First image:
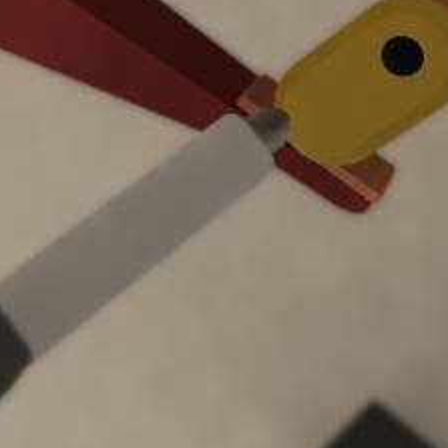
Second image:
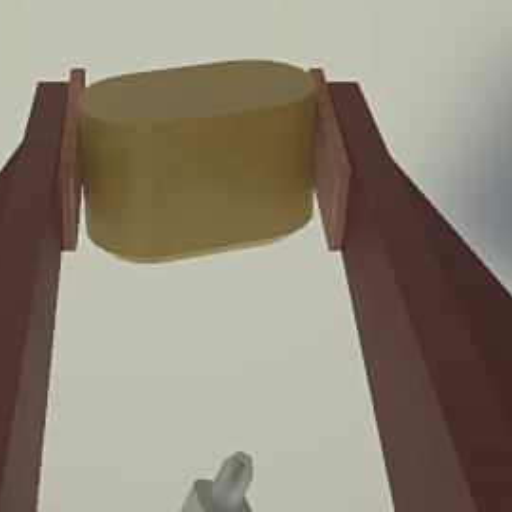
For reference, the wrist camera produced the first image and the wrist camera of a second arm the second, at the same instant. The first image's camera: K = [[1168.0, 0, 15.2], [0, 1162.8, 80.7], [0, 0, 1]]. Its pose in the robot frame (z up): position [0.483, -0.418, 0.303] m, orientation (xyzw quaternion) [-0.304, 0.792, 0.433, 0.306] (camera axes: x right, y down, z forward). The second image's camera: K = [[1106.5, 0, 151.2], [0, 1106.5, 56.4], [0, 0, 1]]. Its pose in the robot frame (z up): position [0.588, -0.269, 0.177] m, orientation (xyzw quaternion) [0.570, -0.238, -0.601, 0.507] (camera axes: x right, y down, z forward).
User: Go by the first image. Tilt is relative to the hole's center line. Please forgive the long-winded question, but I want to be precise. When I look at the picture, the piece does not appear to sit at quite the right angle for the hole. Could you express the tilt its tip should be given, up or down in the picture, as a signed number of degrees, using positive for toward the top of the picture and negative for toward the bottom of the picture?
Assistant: -18°
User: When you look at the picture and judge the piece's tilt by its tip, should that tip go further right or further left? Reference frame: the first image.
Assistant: The tip should go further left.
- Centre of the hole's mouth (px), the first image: (402, 56)
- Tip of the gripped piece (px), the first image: (281, 118)
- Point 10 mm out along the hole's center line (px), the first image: (373, 77)
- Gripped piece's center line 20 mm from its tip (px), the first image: (127, 236)
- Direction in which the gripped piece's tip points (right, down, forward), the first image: [0.73, -0.46, 0.51]
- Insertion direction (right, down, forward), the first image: [0.55, -0.22, 0.80]
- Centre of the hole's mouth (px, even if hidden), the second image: (251, 223)
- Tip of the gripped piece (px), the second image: (243, 457)
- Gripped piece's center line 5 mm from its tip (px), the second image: (226, 492)
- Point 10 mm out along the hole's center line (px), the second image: (251, 304)
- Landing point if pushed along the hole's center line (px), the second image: (241, 234)
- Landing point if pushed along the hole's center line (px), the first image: (378, 52)
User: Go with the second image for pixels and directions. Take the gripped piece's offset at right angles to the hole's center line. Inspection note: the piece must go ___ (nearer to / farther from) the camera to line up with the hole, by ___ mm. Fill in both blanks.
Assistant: Farther from, 2.3 mm
